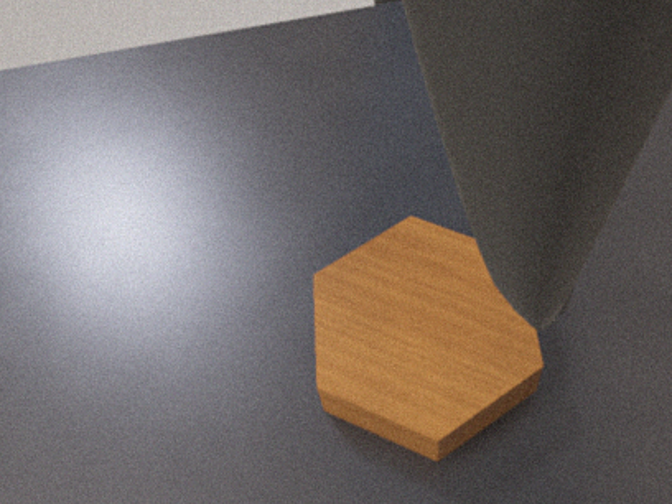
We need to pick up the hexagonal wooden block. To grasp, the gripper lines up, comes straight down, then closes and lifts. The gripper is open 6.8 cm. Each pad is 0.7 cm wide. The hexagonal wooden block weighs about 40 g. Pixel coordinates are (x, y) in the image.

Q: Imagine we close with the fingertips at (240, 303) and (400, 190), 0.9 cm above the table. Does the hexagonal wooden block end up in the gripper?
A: No.
